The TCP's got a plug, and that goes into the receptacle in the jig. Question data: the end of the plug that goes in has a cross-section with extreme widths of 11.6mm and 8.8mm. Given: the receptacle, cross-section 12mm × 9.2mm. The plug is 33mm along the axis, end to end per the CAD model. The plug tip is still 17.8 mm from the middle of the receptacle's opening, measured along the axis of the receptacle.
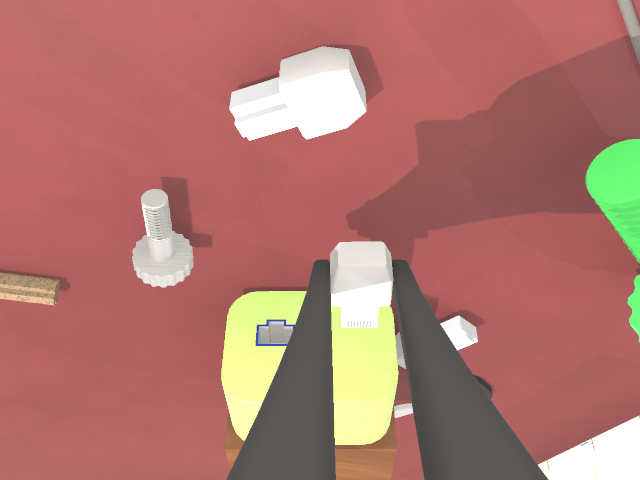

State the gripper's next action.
Tilt the plug's rear end 3° toward the camera, pivoting on its leading end. Move the plug 28.0 mm left and 5.3 mm away from the camera. Then guide it straight in.
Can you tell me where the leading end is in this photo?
(358, 319)
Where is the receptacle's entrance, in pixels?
(275, 335)
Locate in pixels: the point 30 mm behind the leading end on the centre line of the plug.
(361, 259)
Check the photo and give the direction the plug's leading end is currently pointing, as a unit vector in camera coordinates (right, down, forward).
[0.02, 0.67, 0.75]
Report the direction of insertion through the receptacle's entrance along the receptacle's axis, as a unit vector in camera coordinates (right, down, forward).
[0.00, 0.63, 0.77]
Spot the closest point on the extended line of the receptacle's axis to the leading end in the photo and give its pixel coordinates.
(272, 307)
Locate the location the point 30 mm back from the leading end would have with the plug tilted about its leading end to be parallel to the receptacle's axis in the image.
(362, 263)
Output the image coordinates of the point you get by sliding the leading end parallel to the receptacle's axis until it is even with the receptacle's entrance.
(356, 347)
